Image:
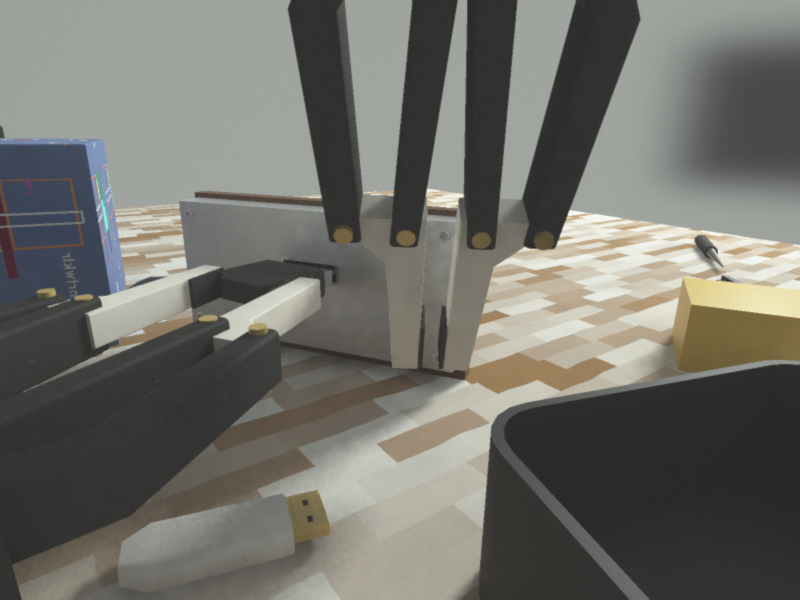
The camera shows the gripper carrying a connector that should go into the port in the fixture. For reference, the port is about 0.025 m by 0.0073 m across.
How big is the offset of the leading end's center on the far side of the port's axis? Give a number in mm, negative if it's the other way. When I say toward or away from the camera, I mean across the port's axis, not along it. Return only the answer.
-0.5
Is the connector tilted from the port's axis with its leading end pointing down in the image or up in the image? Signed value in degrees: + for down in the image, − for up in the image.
6
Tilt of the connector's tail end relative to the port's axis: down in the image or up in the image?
Up
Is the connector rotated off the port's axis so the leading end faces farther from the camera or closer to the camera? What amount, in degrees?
7° closer
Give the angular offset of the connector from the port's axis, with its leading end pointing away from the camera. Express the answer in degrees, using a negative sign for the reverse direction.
-7
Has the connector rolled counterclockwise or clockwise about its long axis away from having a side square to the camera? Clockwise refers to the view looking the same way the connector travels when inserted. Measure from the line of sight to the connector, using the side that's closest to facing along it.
Clockwise
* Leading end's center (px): [308, 274]
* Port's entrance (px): [309, 271]
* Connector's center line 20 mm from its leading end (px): [274, 283]
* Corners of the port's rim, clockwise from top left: [282, 259], [335, 265], [336, 282], [283, 276]
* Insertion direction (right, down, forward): [0.37, -0.29, 0.88]
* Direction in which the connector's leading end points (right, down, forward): [0.50, -0.22, 0.84]
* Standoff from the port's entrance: 2.0 mm
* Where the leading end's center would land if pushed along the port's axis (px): [311, 272]
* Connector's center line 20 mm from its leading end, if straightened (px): [280, 286]
